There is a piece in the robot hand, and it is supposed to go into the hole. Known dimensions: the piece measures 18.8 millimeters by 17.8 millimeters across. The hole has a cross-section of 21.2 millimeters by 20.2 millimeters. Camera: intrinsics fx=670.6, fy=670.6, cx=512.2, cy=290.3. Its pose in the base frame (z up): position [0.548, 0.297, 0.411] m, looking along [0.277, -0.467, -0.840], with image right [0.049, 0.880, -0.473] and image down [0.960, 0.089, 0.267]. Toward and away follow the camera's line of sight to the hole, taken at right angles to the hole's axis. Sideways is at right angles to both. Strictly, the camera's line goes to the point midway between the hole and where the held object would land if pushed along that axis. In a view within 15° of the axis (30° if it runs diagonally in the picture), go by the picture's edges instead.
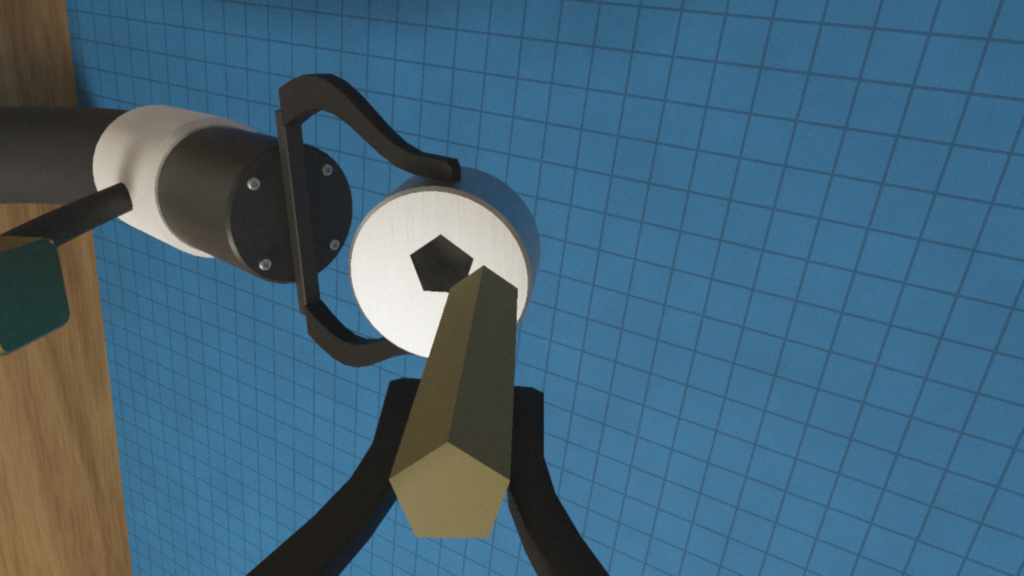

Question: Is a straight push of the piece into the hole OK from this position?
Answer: No. Tilt the piece's rear end 4° to the left and 5° further from the camera, pivoting on its tip. Shift the piece 15.6 mm to the left and 11.5 mm further from the camera. Then slide it straight in.
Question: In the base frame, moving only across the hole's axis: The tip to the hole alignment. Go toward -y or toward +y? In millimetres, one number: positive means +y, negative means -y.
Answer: -18.2
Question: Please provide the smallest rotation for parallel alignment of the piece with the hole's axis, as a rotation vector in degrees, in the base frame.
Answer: [6, 2, -1]
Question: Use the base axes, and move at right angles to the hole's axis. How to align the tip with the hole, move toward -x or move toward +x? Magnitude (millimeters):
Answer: +x, 1.7 mm
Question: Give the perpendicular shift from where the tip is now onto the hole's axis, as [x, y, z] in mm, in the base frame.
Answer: [1.7, -18.2, 6.6]
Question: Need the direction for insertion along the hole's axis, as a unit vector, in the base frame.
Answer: [-0.11, -0.35, -0.93]
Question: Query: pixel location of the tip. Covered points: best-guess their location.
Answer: (484, 298)
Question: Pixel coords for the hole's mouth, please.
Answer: (441, 266)
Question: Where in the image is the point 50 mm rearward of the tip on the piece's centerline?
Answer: (469, 384)
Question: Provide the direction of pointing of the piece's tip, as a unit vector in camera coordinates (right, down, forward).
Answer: [0.02, -0.35, 0.94]
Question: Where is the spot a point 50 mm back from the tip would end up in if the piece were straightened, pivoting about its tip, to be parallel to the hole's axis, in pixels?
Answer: (444, 392)
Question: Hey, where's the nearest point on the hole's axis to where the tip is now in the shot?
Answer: (417, 304)
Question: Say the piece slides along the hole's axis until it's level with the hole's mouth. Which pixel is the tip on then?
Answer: (500, 261)
